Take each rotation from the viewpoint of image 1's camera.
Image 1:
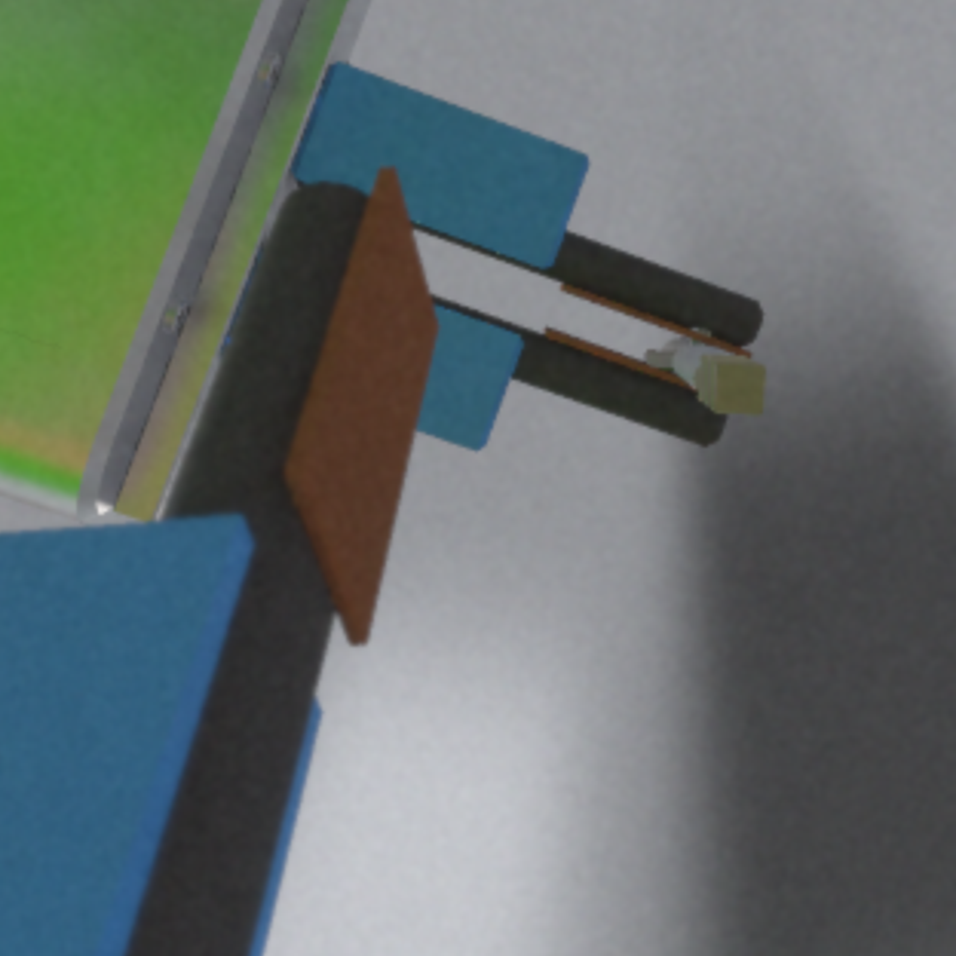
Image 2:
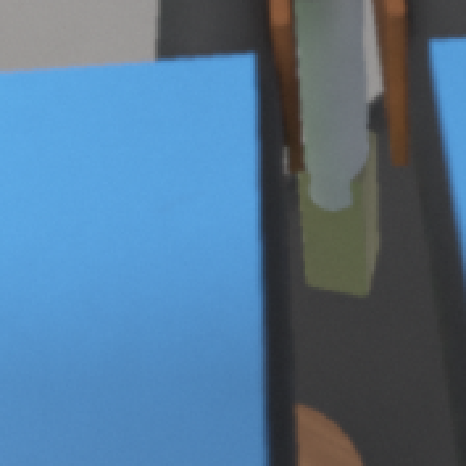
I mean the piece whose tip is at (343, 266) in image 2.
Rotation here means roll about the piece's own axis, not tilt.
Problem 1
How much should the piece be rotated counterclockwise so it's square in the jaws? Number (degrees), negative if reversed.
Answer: -16
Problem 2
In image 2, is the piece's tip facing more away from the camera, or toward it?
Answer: away
